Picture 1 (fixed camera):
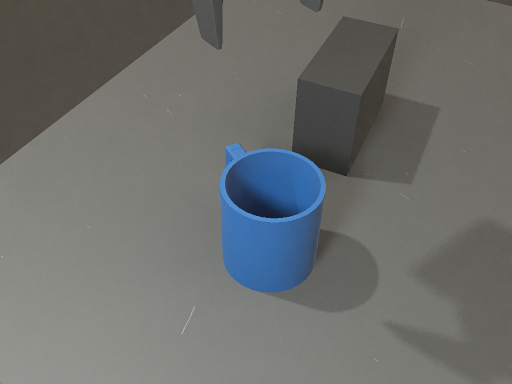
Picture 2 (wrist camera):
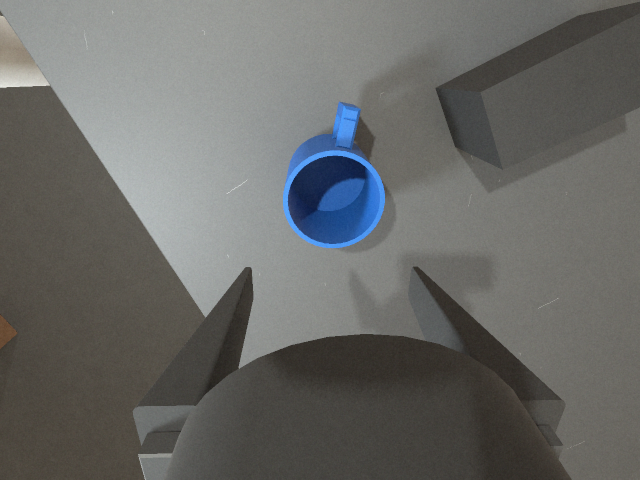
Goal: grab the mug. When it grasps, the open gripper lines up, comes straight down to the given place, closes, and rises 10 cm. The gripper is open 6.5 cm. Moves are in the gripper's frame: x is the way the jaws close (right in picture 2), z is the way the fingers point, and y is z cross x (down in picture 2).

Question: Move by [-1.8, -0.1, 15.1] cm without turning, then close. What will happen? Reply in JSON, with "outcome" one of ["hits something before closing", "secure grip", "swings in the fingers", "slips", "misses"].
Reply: {"outcome": "secure grip"}

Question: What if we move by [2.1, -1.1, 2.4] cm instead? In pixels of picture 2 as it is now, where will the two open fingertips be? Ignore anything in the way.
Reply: [303, 234] and [443, 234]

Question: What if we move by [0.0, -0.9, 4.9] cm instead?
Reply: [264, 220] and [388, 220]

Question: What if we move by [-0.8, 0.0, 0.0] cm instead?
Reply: [233, 282] and [391, 281]

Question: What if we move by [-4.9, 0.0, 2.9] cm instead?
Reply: [157, 251] and [293, 251]

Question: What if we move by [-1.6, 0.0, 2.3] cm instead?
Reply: [225, 258] and [364, 257]

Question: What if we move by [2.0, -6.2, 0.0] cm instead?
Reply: [300, 126] and [486, 128]

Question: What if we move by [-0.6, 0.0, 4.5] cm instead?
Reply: [253, 238] and [377, 238]

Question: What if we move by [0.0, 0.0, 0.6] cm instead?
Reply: [254, 275] and [406, 274]
